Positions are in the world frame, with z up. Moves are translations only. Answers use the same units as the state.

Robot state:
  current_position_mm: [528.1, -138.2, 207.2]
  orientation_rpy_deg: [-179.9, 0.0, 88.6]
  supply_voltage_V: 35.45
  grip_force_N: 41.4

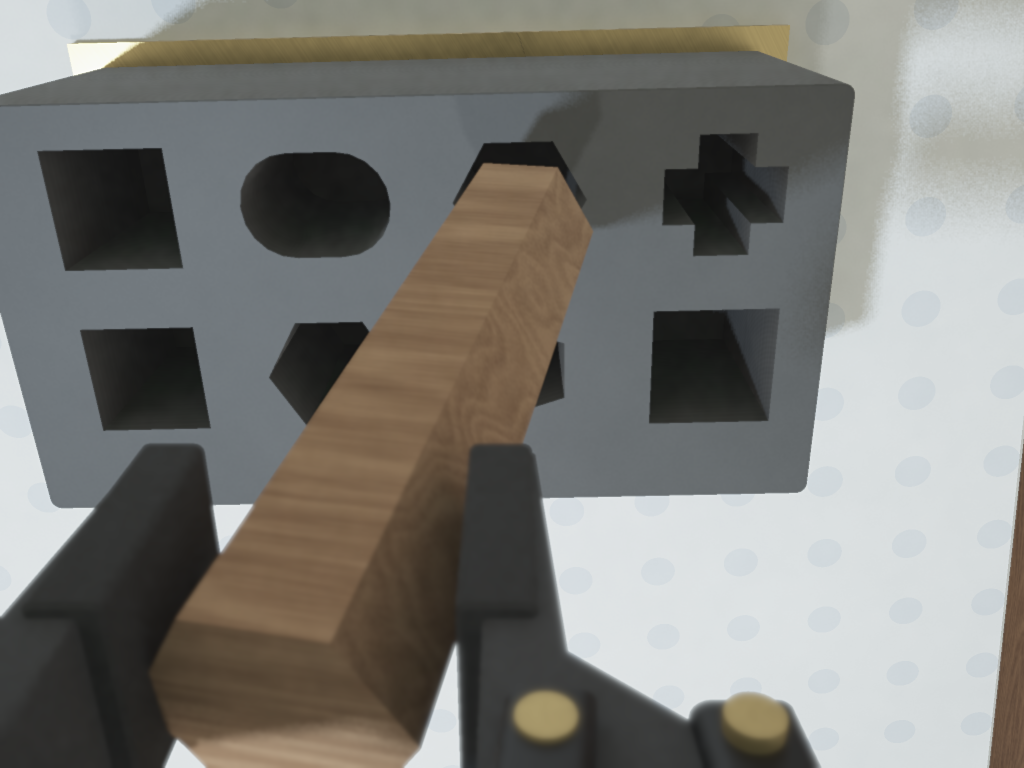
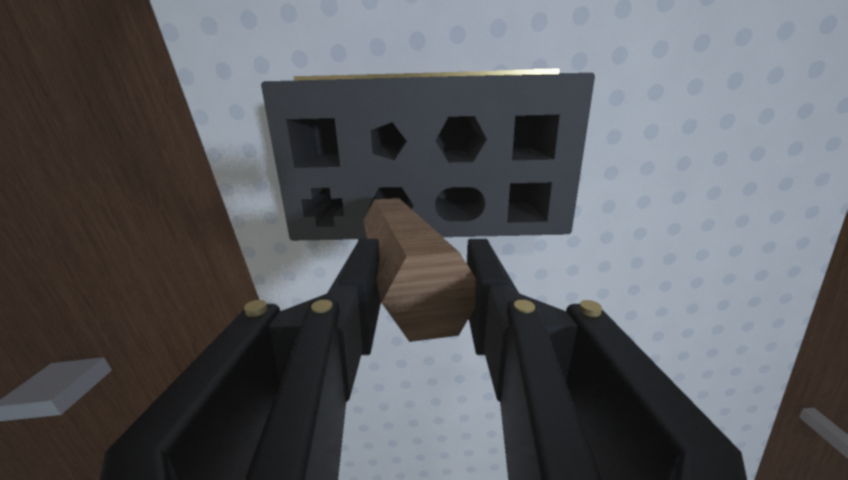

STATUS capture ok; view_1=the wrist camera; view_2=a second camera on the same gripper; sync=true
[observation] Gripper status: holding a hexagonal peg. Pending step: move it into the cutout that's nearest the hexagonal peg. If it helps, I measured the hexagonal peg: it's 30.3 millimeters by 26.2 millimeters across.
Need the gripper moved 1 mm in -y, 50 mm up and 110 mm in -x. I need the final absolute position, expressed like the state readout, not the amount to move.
[418.1, -139.2, 257.2]
